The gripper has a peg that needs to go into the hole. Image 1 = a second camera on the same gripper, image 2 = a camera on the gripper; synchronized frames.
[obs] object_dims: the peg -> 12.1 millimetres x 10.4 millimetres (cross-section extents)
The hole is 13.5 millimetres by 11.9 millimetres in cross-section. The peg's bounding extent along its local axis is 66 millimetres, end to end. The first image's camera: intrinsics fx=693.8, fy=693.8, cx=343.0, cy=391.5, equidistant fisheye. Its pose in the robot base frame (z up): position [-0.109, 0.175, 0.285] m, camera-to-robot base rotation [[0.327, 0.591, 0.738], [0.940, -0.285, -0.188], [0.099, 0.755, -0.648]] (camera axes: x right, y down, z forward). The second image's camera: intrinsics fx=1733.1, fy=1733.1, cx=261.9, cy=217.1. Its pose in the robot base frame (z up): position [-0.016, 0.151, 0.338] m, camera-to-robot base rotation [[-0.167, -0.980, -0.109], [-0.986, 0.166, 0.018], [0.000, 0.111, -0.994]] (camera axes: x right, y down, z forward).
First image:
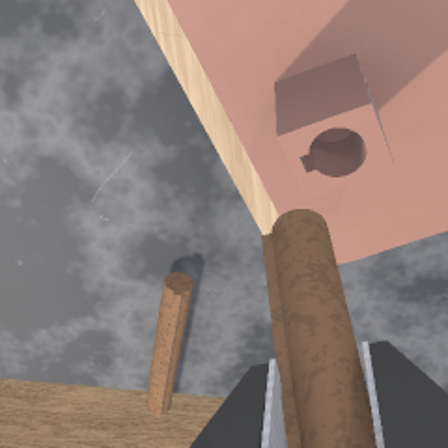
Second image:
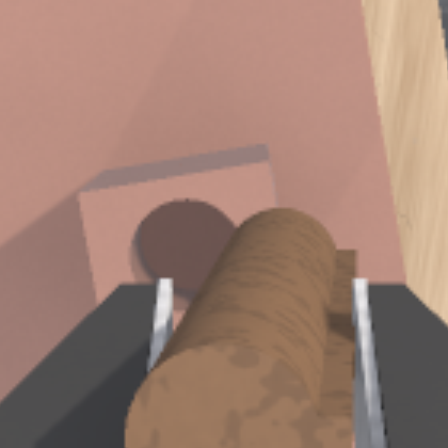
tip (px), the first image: [299, 232]
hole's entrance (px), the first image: [337, 152]
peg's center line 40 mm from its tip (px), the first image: [330, 396]
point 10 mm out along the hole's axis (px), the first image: [342, 177]
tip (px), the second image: [281, 264]
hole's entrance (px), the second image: [186, 256]
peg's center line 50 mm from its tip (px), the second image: [243, 377]
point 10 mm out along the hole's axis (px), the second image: [182, 269]
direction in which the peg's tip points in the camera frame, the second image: [0.06, -0.11, 0.99]
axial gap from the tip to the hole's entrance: 22 mm
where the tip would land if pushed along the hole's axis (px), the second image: [278, 235]
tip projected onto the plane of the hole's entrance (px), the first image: [294, 170]
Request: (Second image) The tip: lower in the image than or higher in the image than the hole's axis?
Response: higher
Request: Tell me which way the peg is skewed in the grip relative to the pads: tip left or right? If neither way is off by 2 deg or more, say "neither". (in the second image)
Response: right
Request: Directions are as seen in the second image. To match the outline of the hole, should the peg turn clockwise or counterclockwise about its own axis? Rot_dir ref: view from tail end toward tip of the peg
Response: counterclockwise
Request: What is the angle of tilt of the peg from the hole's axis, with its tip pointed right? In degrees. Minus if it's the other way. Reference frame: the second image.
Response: 3
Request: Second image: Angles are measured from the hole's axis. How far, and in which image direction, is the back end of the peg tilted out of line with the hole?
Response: 3° to the left
